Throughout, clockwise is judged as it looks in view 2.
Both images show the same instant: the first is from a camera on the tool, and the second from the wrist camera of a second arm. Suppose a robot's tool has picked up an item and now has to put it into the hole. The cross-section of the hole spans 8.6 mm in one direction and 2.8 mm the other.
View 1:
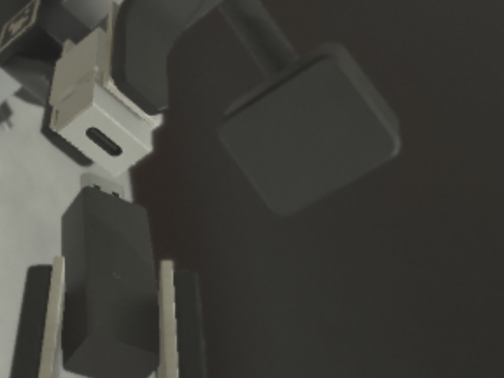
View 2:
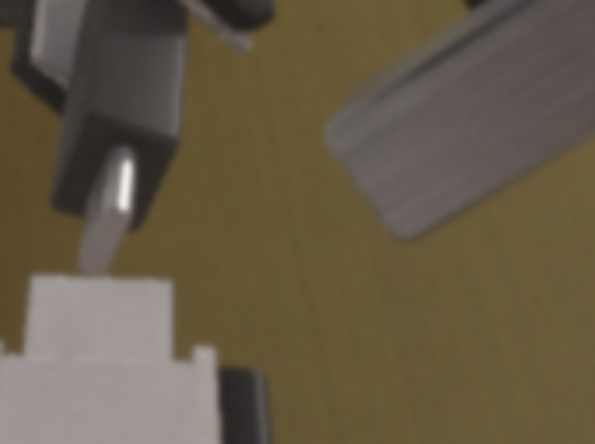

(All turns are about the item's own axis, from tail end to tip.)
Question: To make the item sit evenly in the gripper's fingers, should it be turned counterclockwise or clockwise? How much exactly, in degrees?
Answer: clockwise, 28.7°
